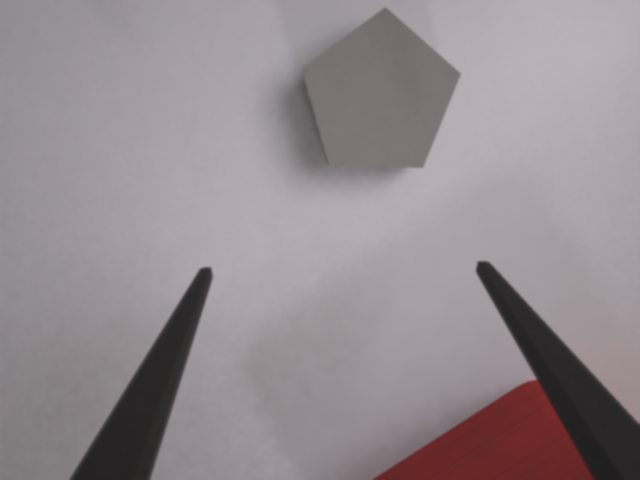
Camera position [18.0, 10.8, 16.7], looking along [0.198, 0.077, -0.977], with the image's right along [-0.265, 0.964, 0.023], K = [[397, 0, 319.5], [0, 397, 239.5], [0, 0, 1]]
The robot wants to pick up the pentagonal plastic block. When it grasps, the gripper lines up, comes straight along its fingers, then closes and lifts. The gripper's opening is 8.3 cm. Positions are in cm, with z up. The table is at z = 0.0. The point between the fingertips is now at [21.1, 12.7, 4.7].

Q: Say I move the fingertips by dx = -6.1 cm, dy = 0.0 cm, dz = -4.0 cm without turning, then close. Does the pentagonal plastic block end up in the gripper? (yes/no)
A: yes
